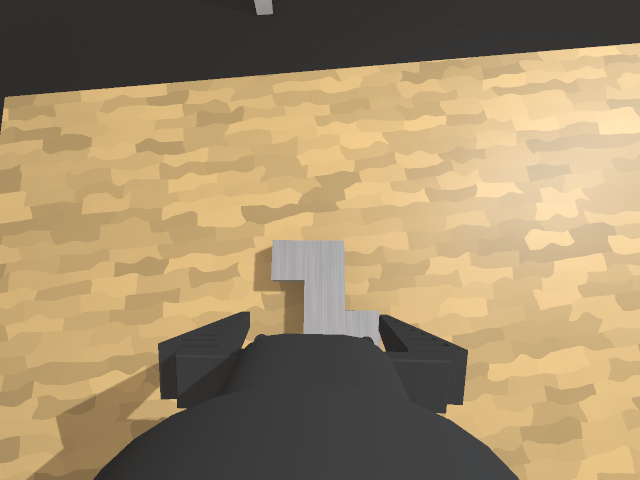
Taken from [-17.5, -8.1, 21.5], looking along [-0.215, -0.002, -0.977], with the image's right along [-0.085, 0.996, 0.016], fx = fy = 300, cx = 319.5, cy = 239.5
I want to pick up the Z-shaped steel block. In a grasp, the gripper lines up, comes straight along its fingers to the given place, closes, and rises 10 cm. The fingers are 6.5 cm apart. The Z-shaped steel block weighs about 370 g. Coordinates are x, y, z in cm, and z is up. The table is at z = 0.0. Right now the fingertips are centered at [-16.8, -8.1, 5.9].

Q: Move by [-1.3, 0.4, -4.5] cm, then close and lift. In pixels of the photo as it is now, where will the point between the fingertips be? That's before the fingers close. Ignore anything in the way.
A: [322, 298]

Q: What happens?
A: It's held firmly, and lifts cleanly.

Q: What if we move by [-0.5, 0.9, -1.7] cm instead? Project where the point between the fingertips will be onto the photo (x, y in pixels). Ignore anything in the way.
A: [331, 311]

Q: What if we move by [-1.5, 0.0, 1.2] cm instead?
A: [317, 288]

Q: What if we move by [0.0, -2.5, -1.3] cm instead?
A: [269, 315]
